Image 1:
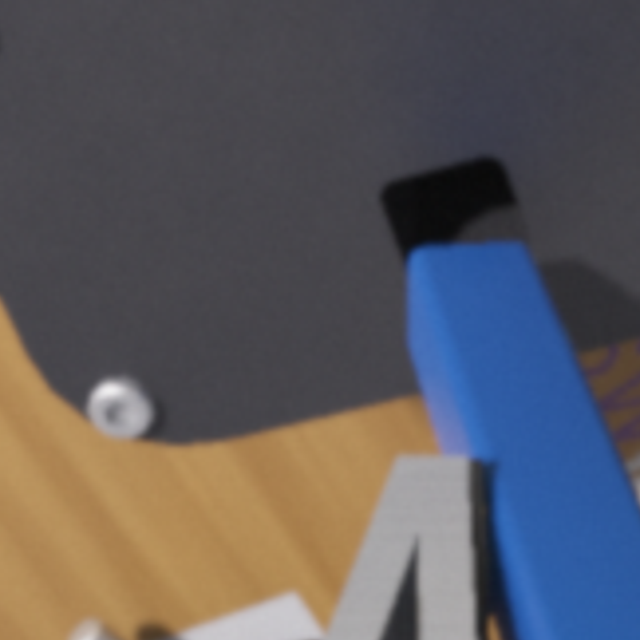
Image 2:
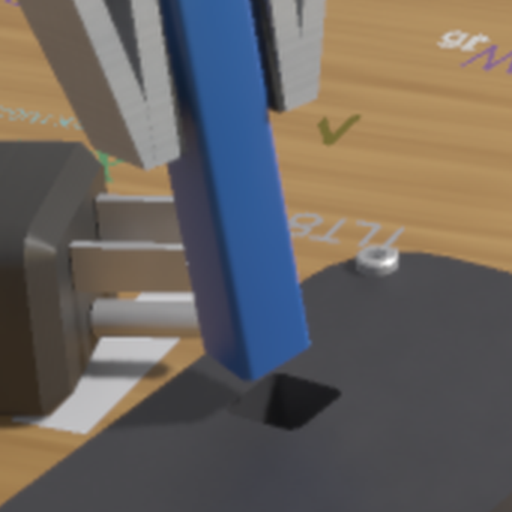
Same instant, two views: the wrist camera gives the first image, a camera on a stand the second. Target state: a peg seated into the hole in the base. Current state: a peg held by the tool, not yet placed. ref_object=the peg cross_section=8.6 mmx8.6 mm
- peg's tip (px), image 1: [470, 300]
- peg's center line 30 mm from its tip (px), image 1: [552, 523]
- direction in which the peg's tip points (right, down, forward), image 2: [0.05, 0.80, 0.59]
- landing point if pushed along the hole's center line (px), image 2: [260, 395]
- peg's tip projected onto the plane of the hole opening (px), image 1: [470, 255]
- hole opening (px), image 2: [284, 401]
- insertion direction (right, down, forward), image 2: [0.01, 0.91, 0.42]

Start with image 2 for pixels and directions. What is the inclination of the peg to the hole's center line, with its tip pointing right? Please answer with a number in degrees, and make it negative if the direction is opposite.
4

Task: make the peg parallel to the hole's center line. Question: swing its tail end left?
no

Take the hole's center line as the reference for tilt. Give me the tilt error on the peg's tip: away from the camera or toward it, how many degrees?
Away from the camera, 11°
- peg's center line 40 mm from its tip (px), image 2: [197, 34]

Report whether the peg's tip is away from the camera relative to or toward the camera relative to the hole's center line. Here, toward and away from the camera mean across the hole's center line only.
away

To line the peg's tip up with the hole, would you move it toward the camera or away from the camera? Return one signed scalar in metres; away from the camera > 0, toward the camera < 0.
-0.002
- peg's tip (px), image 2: [256, 345]
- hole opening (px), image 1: [456, 223]

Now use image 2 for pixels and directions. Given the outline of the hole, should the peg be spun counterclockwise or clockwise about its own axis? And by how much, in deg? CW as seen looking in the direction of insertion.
counterclockwise, 18 degrees

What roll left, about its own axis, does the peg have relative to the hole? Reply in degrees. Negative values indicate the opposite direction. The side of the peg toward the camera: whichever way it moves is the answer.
18
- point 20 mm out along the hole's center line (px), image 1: [453, 381]

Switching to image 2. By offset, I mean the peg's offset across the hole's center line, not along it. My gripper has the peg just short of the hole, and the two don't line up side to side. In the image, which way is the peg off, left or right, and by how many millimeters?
Left, 2 mm

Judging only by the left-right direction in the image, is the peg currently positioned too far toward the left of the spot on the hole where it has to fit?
Yes
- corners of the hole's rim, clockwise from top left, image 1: [373, 185], [500, 151], [538, 259], [414, 292]

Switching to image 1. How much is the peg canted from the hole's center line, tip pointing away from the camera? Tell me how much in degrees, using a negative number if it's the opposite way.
7

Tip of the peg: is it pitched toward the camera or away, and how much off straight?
Away, 7°
